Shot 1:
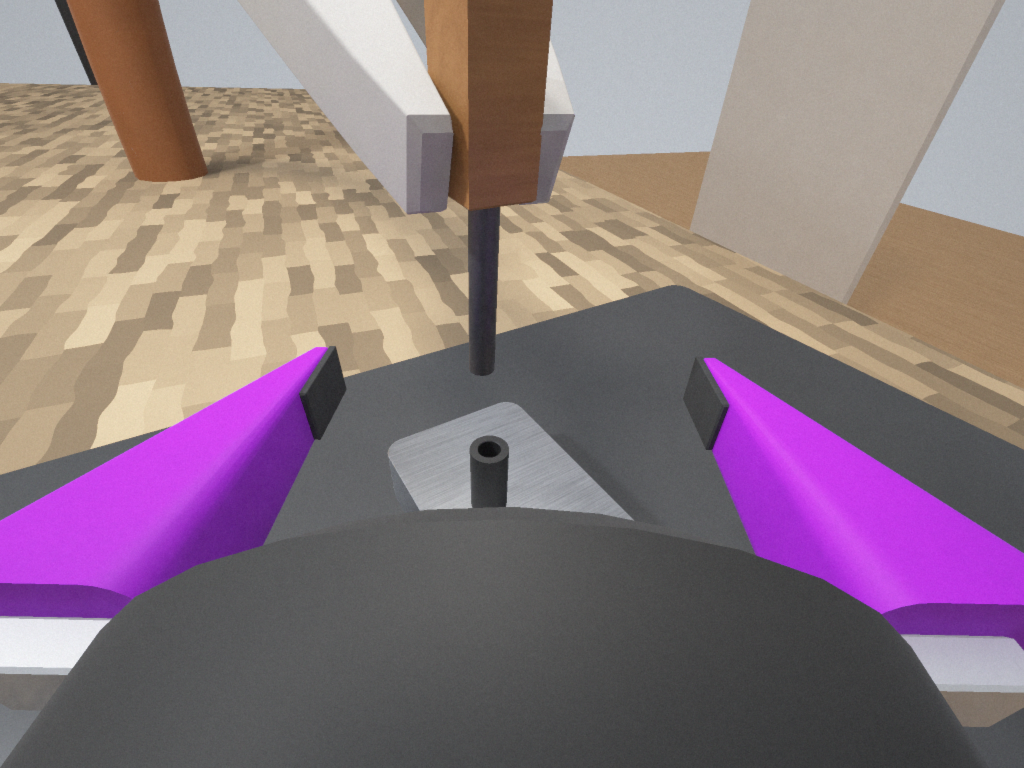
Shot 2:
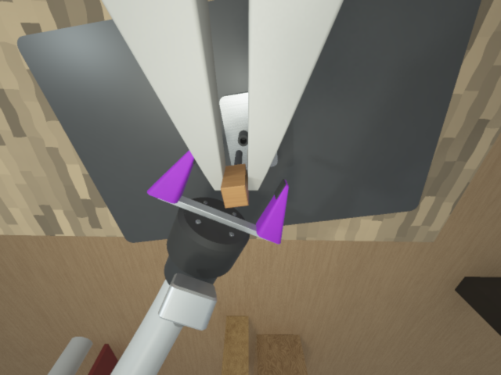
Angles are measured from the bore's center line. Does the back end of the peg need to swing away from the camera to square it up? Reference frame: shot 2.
No
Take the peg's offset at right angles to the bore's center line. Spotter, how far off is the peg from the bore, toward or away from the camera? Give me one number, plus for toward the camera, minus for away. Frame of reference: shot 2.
-3.1 mm
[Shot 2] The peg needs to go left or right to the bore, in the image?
Right
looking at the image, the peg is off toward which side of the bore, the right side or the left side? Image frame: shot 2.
the left side
